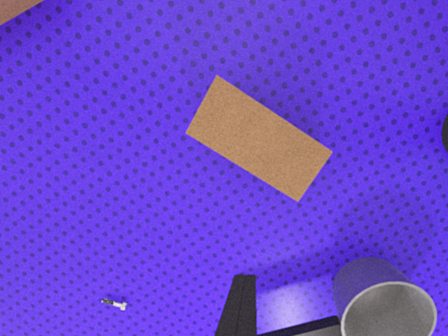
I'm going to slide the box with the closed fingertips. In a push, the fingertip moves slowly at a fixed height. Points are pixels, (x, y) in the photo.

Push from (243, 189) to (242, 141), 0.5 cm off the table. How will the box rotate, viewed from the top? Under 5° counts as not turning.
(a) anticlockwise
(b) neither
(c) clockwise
c
